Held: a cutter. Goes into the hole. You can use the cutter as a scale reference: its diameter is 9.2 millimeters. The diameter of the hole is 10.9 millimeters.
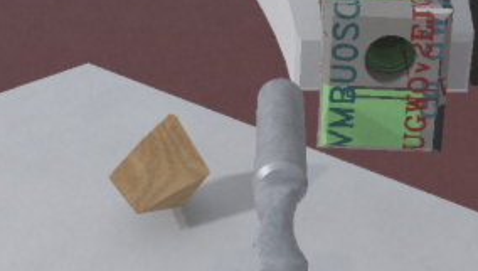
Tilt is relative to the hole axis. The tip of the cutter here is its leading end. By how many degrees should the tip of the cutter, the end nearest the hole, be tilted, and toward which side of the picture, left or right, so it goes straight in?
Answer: 2° to the right

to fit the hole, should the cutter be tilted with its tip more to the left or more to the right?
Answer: right

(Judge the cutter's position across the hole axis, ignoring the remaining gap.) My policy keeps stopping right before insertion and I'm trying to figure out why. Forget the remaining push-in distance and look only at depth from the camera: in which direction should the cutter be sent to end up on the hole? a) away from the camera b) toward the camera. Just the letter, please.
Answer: b

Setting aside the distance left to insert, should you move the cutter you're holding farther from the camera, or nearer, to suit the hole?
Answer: Nearer

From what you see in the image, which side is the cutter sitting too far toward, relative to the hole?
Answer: The left

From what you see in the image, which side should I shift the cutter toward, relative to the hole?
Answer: The right
